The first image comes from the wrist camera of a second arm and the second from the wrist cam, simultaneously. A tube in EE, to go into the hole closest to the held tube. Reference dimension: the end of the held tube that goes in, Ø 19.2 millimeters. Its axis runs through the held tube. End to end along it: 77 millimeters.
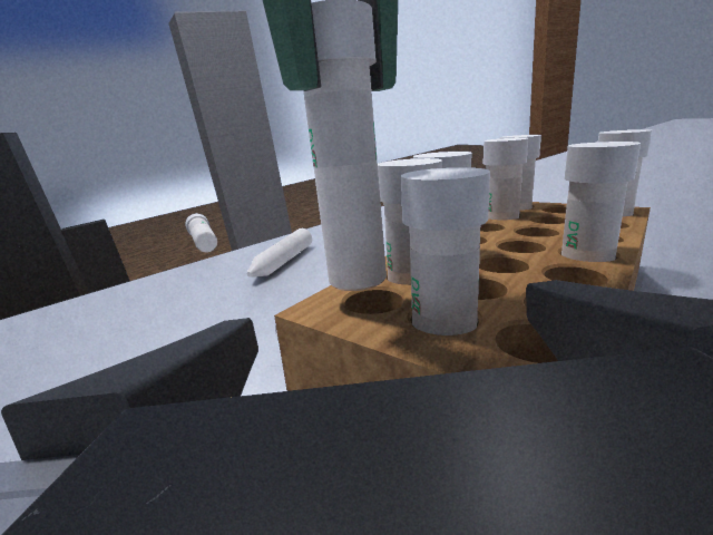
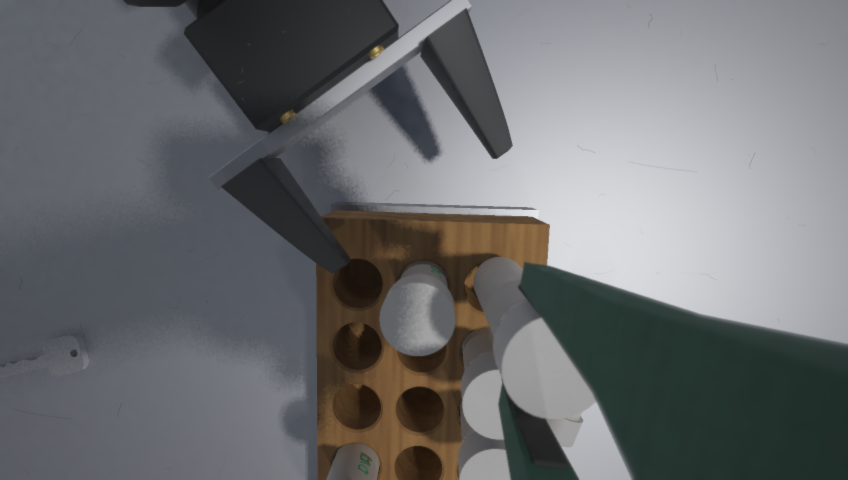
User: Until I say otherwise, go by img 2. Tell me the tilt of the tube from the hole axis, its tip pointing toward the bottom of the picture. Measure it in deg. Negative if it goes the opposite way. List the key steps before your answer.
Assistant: Tip at [498, 281]
50 mm back along its center line: [528, 326]
If it were straight, that would be at [521, 324]
The difference has a component of 1.4 px toward the bottom of the picture
At about 3.62 px/mm, that's 1.4 / 3.62 = 0.4 mm
Its tail end leans asin(0.4 / 50) = 0° that way
=> 0
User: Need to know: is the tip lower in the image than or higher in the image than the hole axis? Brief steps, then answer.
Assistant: Tip at [498, 281], hole at [489, 288]
Gap along the axis ≈ 8.1 mm
Pushed straight in, it lands at [496, 276]
Its miss has a component of 11.9 px toward the top of the picture
Scale that way ≈ 2.5 px/mm
Offset = 11.9 / 2.5 = 4.8 mm
=> Higher
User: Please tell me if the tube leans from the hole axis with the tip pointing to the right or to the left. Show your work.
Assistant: Tip at [498, 281]
50 mm back along its center line: [528, 326]
If it were straight, that would be at [521, 324]
The difference has a component of 7.2 px to the right
At about 3.78 px/mm, that's 7.2 / 3.78 = 1.9 mm
Its tail end leans asin(1.9 / 50) = 2° that way, so its tip points to the left
=> Left
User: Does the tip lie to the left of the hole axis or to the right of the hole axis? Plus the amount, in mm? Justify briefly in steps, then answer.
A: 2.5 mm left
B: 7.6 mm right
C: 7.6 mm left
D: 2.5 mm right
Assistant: Tip at [498, 281], hole at [489, 288]
Gap along the axis ≈ 8.1 mm
Pushed straight in, it lands at [496, 276]
Its miss has a component of 6.3 px to the right
Scale that way ≈ 2.57 px/mm
Offset = 6.3 / 2.57 = 2.5 mm
=> D
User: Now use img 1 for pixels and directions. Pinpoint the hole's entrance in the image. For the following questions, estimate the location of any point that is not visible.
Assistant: [373, 299]
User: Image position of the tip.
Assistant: [358, 280]
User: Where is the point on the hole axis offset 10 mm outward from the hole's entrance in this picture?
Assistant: [371, 271]
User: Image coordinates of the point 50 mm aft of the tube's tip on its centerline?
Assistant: [340, 120]
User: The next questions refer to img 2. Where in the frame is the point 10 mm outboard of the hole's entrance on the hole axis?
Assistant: [492, 295]
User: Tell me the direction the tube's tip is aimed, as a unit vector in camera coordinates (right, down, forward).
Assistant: [0.00, -0.15, 0.99]
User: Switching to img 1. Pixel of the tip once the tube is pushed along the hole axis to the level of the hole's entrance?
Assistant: [359, 303]
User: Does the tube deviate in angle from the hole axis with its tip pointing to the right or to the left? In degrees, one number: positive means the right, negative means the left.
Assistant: 1
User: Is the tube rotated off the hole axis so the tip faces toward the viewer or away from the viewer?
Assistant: Toward
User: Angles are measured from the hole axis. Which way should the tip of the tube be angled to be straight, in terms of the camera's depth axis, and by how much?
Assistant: Away from the camera, 2°
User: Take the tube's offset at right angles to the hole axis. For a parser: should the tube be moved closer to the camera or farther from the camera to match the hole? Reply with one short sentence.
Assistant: It should be moved farther from the camera.
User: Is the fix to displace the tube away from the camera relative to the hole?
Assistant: Yes
